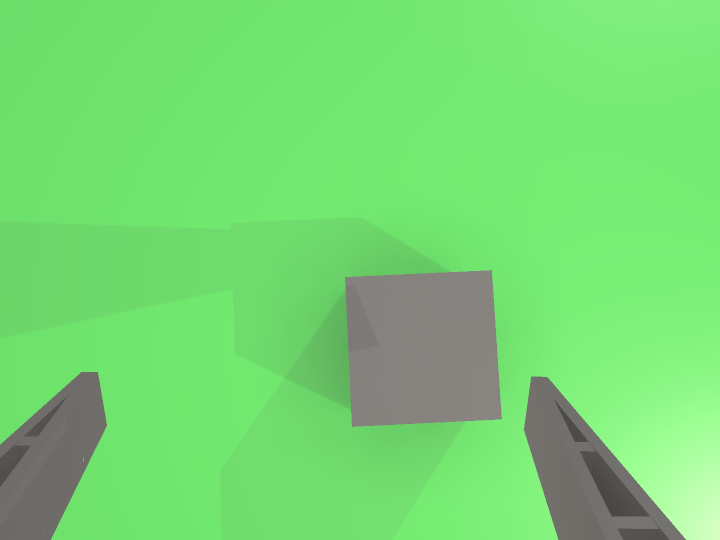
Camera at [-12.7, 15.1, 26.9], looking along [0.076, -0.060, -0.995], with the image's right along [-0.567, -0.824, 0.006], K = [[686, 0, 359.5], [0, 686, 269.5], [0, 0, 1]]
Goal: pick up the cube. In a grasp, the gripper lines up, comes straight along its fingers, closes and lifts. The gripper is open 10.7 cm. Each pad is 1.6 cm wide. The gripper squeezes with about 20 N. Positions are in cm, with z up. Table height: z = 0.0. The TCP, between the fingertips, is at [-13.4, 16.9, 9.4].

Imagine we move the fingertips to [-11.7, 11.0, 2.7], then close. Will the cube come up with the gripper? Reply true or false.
true

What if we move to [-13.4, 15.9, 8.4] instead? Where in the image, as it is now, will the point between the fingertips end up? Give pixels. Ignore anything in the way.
[349, 375]

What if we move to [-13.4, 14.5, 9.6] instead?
[392, 348]

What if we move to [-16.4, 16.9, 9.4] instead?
[382, 500]

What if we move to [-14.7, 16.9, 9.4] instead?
[342, 442]

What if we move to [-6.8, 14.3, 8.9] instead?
[257, 139]

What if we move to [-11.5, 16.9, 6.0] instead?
[285, 336]
